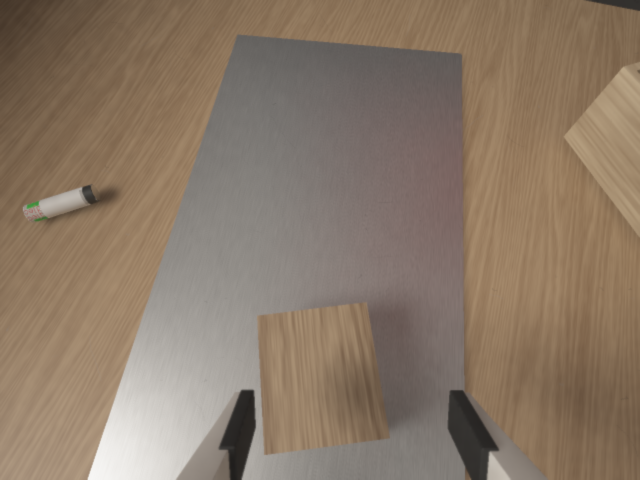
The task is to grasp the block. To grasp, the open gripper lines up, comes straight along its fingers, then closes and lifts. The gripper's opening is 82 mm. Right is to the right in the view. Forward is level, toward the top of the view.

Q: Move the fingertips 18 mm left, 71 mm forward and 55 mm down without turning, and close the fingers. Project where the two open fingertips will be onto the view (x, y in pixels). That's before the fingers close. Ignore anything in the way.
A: (250, 287) and (379, 287)

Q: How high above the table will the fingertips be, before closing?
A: 26 mm

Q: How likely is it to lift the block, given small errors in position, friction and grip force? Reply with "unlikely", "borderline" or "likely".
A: unlikely
